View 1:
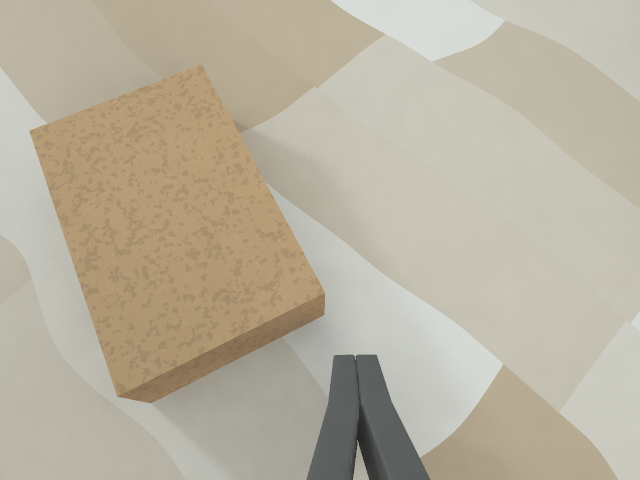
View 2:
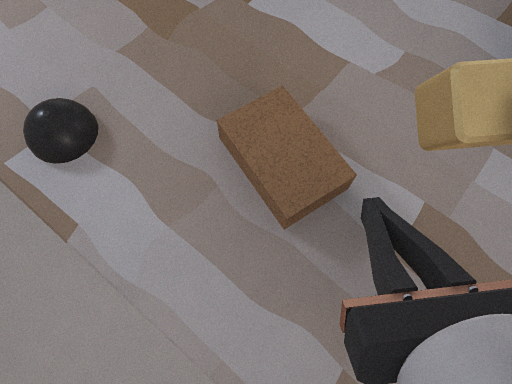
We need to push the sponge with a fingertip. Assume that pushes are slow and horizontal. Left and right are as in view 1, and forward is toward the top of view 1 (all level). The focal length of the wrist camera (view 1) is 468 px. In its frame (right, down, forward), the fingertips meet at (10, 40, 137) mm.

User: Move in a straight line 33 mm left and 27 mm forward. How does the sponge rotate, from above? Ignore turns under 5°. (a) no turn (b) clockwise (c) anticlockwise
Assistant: a

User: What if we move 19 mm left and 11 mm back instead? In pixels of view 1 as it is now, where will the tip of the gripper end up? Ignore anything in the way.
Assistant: (289, 415)

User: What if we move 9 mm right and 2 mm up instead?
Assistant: (385, 376)

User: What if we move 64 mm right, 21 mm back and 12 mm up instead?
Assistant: (614, 456)
